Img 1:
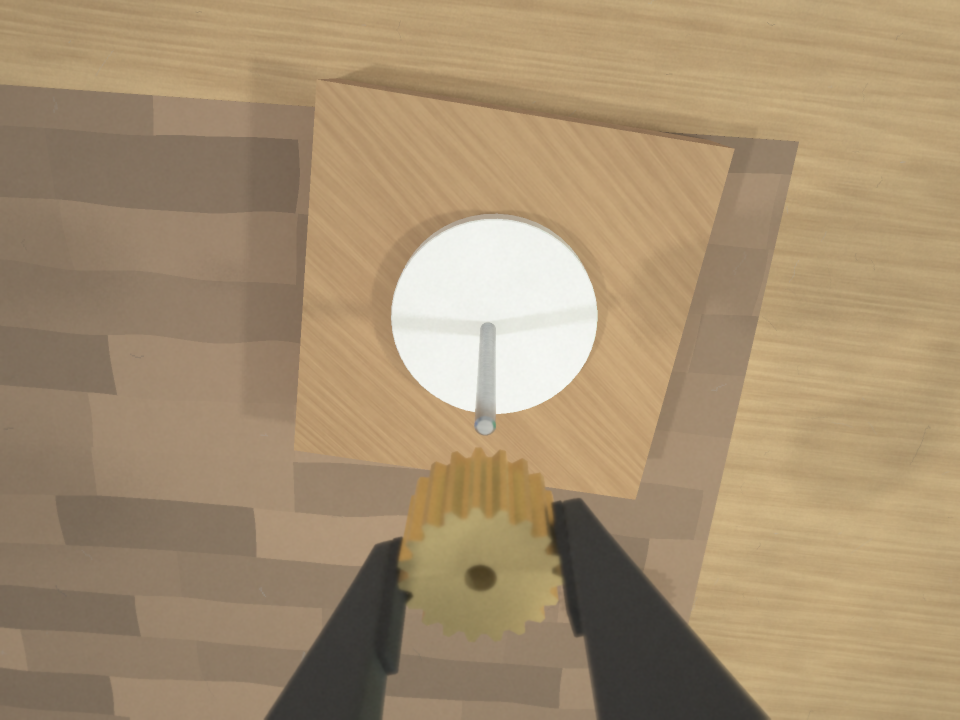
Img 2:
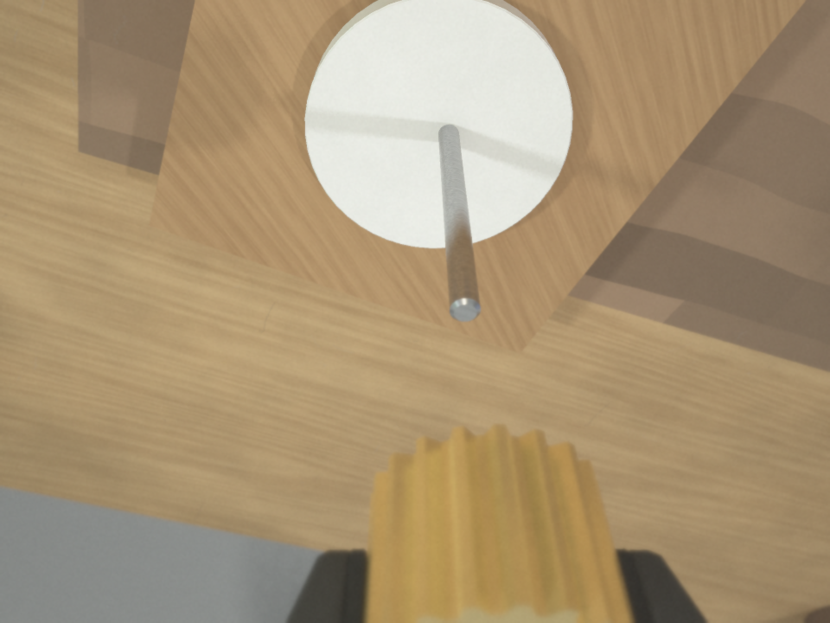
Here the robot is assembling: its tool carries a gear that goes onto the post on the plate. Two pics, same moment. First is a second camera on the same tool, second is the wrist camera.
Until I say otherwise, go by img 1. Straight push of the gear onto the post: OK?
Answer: Yes. It's lined up and straight, so slide it straight on.
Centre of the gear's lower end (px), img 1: (482, 510)
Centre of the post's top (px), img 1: (485, 427)
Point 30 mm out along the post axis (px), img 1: (482, 500)
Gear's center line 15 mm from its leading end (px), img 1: (480, 562)
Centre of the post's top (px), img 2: (465, 313)
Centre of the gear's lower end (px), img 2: (483, 494)
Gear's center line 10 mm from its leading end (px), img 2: (490, 576)
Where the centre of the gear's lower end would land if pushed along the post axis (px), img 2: (465, 313)
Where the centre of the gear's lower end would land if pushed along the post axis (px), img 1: (484, 427)
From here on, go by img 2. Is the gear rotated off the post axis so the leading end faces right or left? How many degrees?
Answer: 0°
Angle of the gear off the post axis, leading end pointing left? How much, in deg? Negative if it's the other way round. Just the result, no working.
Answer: 0
